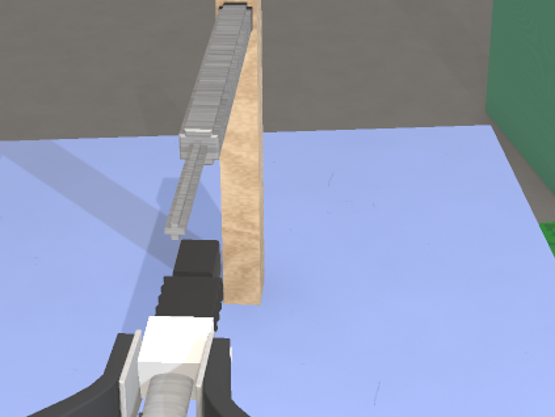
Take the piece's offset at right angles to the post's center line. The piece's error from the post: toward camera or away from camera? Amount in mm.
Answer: Toward camera, 5 mm.
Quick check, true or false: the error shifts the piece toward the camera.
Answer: True
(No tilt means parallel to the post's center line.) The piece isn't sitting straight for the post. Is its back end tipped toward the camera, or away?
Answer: Away
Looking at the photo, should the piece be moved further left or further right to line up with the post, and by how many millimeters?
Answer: Further left, 8 mm
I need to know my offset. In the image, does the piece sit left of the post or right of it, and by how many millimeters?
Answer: Right of it, 8 mm
